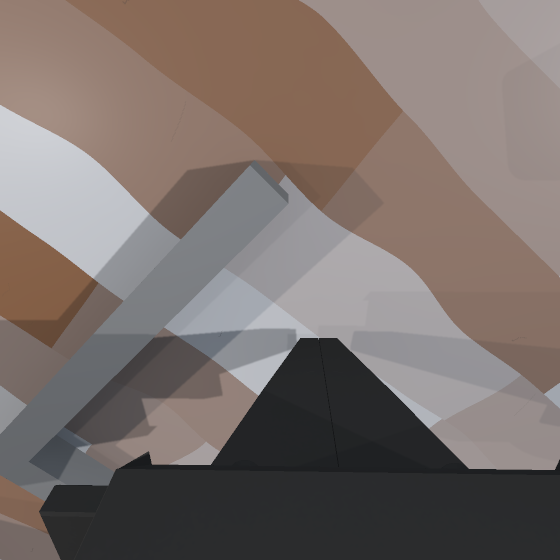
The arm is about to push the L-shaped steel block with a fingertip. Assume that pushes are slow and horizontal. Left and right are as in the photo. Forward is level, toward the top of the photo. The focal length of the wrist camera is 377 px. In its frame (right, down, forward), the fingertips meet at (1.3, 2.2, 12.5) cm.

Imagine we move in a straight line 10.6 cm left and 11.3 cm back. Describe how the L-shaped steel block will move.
It slides, and turns clockwise by about 20° (seen from above).

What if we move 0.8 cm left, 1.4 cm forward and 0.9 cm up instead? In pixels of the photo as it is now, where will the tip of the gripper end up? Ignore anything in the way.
(295, 321)

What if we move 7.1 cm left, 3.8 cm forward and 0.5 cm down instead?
(92, 230)
